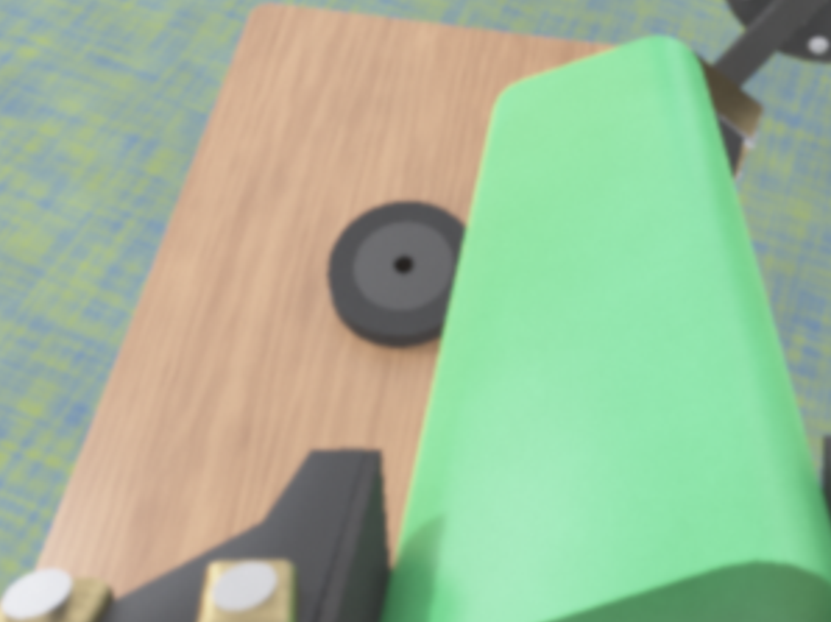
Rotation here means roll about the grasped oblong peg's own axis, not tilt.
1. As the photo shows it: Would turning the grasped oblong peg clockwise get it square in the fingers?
Yes
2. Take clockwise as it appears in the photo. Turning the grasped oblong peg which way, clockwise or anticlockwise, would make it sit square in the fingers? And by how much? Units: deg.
18.6 deg clockwise
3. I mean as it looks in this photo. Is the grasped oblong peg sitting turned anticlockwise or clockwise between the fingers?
Anticlockwise
